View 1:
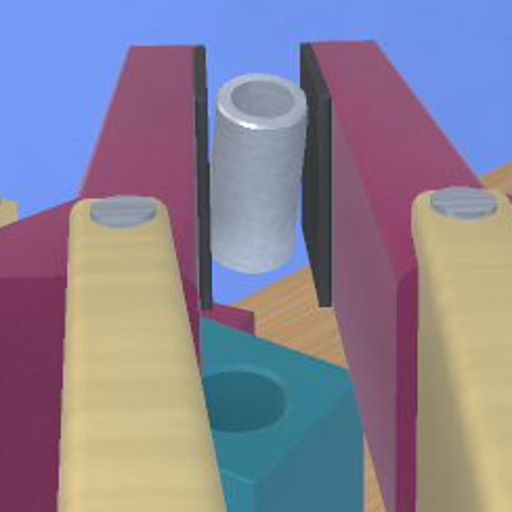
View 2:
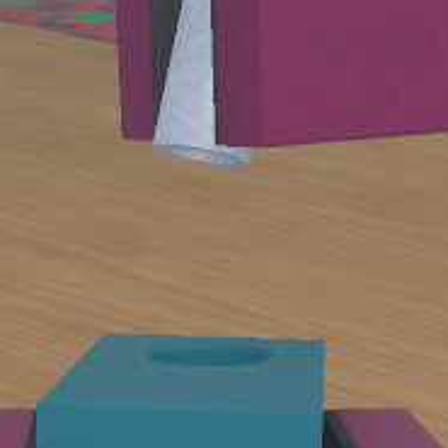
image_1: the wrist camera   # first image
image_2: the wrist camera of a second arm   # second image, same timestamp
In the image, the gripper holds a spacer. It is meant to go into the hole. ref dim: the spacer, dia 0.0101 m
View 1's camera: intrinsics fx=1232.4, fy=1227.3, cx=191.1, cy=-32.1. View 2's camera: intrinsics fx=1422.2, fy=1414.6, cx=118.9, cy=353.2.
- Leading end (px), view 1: x=249, y=242
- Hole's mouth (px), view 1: x=234, y=396
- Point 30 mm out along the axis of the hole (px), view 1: x=229, y=165
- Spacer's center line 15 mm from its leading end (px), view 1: x=259, y=139
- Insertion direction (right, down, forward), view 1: [0.03, 0.97, 0.25]
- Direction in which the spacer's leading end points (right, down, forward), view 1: [-0.05, 0.87, 0.50]
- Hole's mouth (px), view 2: x=207, y=353
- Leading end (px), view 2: x=200, y=156
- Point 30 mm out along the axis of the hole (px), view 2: x=213, y=59
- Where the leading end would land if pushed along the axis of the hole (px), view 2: x=197, y=350
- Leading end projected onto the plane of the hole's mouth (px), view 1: x=252, y=395

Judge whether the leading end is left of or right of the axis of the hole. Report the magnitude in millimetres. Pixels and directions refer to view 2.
1 mm left

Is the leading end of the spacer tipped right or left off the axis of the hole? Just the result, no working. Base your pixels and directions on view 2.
Left

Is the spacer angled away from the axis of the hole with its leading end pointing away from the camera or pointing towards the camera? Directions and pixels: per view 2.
Towards

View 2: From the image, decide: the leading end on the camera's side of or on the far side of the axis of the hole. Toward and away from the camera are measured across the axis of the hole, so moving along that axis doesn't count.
Far side
